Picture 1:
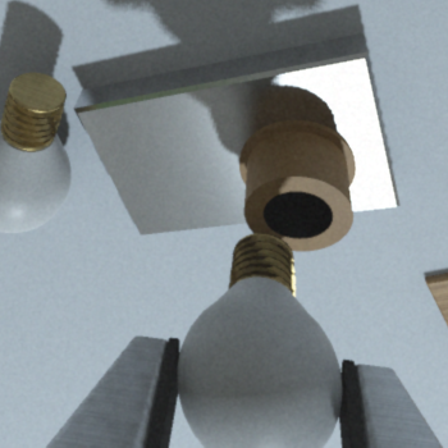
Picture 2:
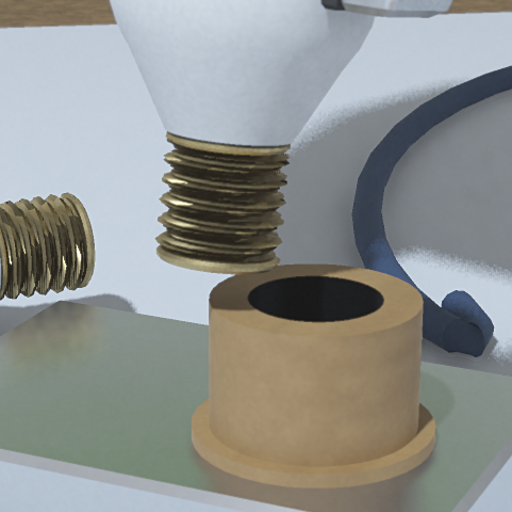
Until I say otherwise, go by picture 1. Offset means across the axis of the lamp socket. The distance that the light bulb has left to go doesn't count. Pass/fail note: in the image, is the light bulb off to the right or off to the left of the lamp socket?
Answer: Off to the left
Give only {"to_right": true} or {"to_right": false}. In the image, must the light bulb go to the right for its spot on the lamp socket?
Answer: {"to_right": true}
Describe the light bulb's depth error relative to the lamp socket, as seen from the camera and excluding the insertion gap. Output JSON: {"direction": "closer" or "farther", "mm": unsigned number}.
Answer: {"direction": "farther", "mm": 8.1}
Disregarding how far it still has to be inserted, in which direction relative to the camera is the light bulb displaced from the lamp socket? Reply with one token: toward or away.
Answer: away
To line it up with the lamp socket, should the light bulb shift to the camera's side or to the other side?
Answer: the camera's side
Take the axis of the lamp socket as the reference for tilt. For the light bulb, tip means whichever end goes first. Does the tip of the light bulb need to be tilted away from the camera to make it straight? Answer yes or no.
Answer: no
